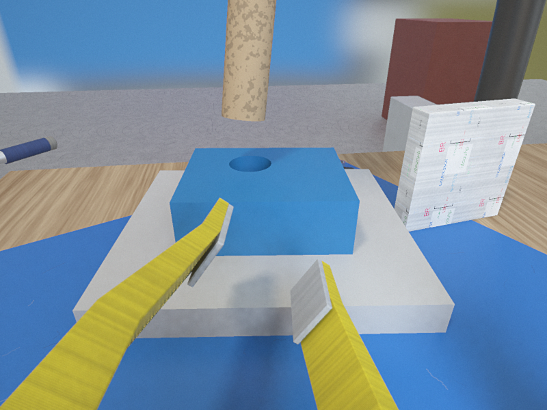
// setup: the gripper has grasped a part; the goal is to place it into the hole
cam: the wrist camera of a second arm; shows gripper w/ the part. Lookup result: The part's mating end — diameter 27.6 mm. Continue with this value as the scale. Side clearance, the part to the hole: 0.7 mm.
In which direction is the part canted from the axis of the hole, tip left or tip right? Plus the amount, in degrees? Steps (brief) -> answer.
Tip at [243, 117]
50 mm back along its center line: [249, 31]
If it were straight, that would be at [240, 30]
The difference has a component of 9.9 px right
At about 1.74 px/mm, that's 9.9 / 1.74 = 5.7 mm
Its back end leans asin(5.7 / 50) = 7° that way, so its tip points left
Answer: 7 degrees left

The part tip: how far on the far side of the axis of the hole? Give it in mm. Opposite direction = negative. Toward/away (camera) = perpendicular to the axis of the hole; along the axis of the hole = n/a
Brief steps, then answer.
Tip at [243, 117], hole at [250, 163]
Gap along the axis ≈ 32.6 mm
Pushed straight in, it lands at [245, 165]
Its miss has a component of 1.9 px toward the camera
Scale that way ≈ 0.57 px/mm
Offset = 1.9 / 0.57 = 3.3 mm
Answer: -3.3

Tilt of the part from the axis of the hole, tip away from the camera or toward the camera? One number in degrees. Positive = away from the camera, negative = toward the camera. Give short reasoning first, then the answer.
If it were straight, the part would be seen about 74° from end-on
It's seen about 83° from end-on
Its back end leans 83 - 74 = 9° away from the camera, so its tip points toward the camera
Answer: -9
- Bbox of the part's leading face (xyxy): [221, 114, 264, 121]
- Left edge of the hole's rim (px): [229, 163]
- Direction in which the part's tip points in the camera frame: [-0.11, 0.94, 0.33]
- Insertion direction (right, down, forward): [0.00, 0.88, 0.48]
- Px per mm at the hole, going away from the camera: 0.6
